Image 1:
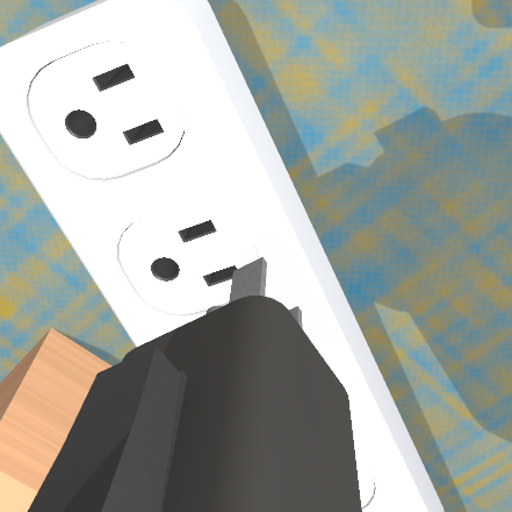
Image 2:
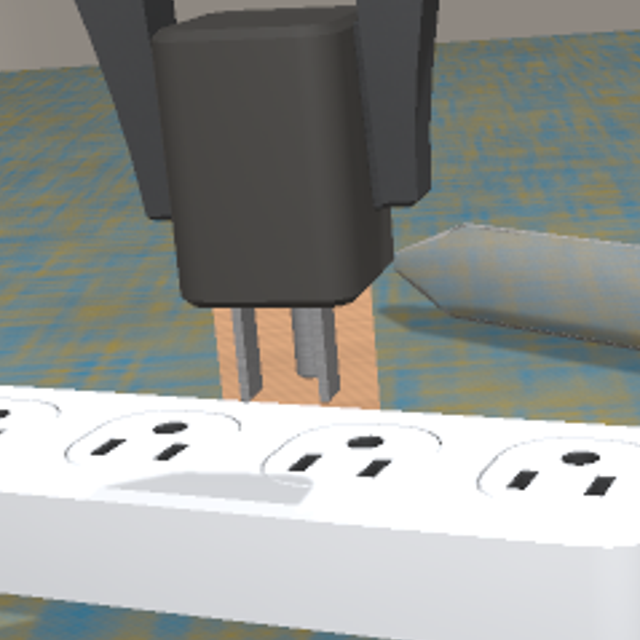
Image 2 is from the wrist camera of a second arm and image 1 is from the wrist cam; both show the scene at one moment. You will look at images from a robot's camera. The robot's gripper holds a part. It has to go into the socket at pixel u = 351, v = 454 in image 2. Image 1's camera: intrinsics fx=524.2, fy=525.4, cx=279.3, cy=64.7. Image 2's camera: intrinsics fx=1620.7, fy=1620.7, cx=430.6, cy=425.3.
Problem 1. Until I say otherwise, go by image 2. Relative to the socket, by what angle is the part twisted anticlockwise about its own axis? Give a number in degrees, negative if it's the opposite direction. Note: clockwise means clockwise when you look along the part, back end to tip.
+8

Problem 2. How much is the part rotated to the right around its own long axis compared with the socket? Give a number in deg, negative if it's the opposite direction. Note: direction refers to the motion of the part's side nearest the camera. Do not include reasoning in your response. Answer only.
+8
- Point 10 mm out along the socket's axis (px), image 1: (179, 294)
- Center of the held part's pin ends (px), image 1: (244, 301)
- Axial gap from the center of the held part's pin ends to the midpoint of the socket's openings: 17.0 mm
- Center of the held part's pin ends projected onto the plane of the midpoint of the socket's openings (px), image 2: (310, 486)
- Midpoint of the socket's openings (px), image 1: (188, 261)

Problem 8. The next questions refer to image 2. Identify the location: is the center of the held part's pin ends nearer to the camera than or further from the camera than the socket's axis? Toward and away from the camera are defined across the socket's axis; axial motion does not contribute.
Nearer

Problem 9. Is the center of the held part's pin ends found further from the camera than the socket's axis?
No

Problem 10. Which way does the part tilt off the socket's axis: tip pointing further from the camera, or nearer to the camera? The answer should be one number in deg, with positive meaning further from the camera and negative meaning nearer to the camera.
0
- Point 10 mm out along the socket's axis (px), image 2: (347, 398)
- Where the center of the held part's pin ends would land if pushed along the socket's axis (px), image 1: (251, 243)
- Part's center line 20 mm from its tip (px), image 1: (234, 398)
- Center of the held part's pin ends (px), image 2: (301, 386)
